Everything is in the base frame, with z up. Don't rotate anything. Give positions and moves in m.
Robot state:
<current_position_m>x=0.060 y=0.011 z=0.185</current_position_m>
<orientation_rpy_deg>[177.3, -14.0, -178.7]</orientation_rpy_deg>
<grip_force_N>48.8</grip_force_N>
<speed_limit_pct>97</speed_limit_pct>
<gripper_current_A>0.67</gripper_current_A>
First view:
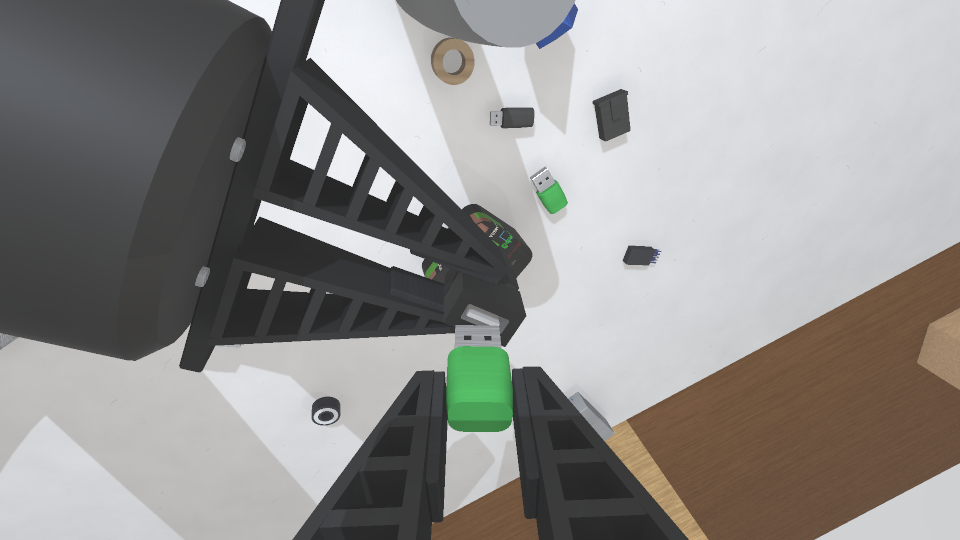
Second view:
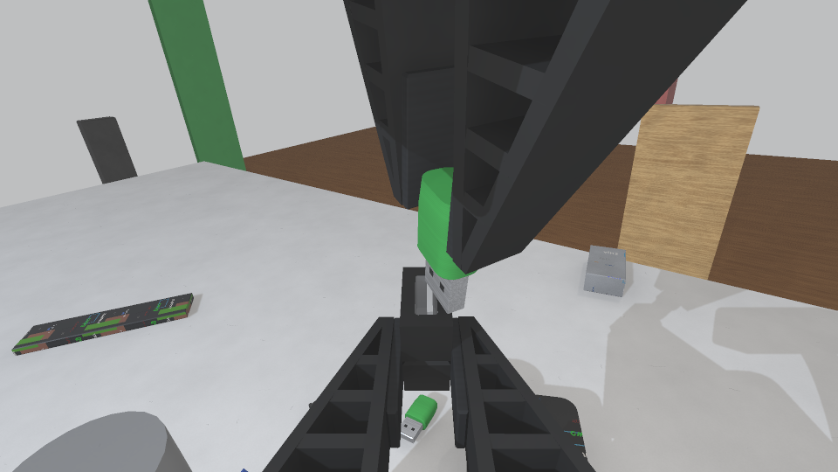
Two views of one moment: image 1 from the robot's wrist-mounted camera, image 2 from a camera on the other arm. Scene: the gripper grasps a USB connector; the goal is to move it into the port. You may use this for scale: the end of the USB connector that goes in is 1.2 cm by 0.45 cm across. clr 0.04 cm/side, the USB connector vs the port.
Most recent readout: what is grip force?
48.8 N
